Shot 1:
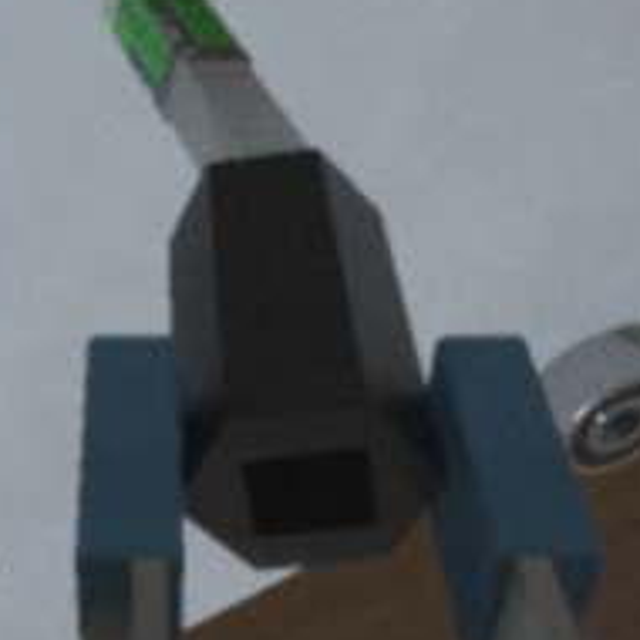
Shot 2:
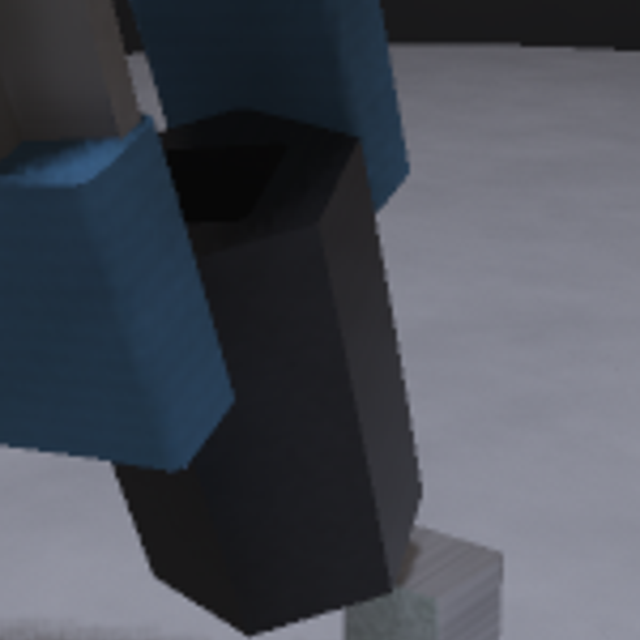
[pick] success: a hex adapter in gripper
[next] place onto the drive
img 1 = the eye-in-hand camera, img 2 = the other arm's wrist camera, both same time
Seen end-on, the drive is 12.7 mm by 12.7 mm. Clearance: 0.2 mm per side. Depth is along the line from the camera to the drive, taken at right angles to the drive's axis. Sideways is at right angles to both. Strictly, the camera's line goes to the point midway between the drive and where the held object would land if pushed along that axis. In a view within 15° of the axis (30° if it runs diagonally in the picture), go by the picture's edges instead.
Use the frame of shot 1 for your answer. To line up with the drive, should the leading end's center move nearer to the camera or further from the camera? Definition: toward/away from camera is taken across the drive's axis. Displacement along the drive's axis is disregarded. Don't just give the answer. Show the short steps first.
Shot 1: leading end at (273, 225), drive at (312, 251)
Shot 2: leading end at (289, 536), drive at (423, 559)
Let g be the gap along the axis, d the offset away from shot 1's camera, and s the offset to the right in shot 1
s ≈ -2.6 mm
In shot 1 it looks -5.5 mm out along the axis: 0.76 g + 0.65 d + 0.01 s = -5.5
In shot 2 it looks -13.4 mm across the axis (right is positive): 1.0 d - 0.08 s = -13.4
Solving: g = 4.4 mm, d = -13.6 mm
Answer: Further

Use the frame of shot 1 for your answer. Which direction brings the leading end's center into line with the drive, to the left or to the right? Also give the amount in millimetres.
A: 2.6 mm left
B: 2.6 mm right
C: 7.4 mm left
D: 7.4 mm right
B

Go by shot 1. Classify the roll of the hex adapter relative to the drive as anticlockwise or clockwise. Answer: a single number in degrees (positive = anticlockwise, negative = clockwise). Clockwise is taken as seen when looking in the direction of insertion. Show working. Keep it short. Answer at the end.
Across its leading end, its midline runs from (174, 238) to (374, 211)
Matched to the drive, that would run from (175, 209) to (369, 240)
So it's rolled about 22° anticlockwise
Answer: 22

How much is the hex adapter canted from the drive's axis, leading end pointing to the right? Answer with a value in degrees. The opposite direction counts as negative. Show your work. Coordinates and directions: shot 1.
Leading end at (273, 225)
30 mm back along its center line: (298, 407)
If it were straight, that would be at (380, 395)
The difference has a component of 74.9 px to the left
At about 8.95 px/mm, that's 74.9 / 8.95 = 8.4 mm
Its tail end leans asin(8.4 / 30) = 16° that way, so its leading end points to the right
Answer: 16
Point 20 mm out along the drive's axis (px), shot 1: (378, 352)
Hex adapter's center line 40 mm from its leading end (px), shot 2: (196, 193)
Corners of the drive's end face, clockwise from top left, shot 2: (337, 565), (408, 522), (506, 554), (439, 600)
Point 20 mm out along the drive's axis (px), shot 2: (422, 379)
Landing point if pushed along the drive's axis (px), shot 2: (291, 574)
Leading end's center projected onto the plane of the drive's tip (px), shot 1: (260, 204)

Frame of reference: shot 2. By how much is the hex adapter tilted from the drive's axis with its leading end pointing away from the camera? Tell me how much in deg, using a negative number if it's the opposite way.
17

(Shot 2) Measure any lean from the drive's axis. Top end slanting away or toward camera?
toward
